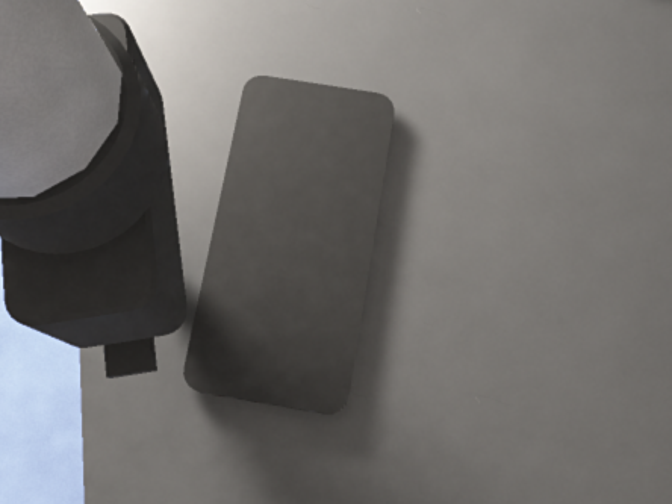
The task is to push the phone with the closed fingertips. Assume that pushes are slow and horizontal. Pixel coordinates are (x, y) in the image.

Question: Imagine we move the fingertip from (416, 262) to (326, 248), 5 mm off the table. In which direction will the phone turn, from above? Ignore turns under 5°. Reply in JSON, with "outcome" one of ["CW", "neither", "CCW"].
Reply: {"outcome": "neither"}
